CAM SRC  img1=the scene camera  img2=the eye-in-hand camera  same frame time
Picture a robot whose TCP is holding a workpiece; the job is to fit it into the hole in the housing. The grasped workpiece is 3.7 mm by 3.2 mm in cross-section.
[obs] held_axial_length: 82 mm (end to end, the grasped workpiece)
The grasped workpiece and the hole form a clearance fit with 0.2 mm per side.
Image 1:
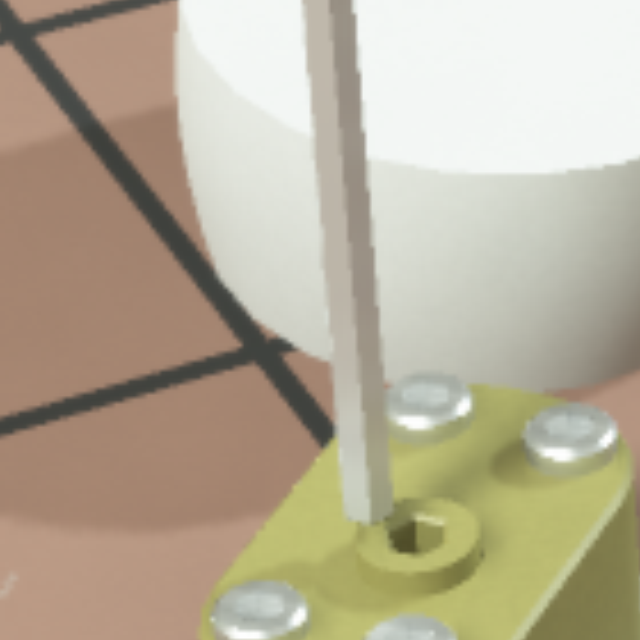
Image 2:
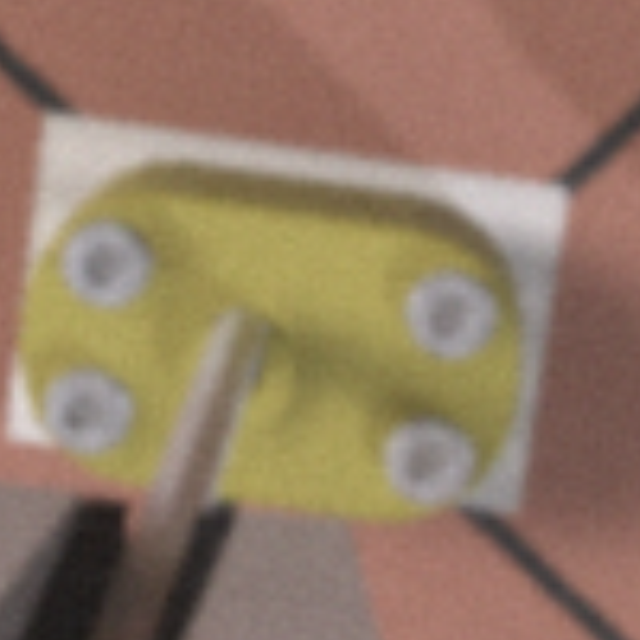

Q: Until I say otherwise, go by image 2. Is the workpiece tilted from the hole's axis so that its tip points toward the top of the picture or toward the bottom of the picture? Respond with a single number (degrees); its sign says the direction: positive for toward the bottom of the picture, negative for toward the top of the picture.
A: -1
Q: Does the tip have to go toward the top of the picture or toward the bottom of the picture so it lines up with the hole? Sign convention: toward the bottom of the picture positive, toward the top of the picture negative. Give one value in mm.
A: 3.3
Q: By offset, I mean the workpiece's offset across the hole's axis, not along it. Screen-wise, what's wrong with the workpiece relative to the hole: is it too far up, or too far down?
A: It's too far up on the screen.
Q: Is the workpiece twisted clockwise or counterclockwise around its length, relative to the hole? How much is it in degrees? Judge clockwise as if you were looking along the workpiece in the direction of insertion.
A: Hard to tell from this view: somewhere between 2° clockwise and 26° counterclockwise. A closer look or another angle would help.
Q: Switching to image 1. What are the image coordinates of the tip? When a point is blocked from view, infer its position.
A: (368,510)
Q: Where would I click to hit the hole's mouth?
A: (416,534)
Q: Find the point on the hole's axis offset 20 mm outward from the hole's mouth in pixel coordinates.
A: (392,273)
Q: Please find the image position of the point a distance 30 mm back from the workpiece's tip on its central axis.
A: (336,114)
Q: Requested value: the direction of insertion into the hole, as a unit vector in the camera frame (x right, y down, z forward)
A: [0.06, 0.90, 0.43]
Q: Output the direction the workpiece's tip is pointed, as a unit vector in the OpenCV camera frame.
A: [0.05, 0.90, 0.43]
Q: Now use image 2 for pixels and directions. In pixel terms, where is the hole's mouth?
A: (237,374)
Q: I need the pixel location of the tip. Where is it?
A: (241,331)
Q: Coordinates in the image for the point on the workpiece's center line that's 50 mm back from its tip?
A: (164,546)
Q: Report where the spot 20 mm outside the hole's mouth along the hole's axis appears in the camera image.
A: (210,446)
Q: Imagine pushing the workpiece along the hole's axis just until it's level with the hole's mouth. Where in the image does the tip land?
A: (242,328)
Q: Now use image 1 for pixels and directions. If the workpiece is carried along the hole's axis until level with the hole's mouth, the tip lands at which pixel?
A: (370,524)
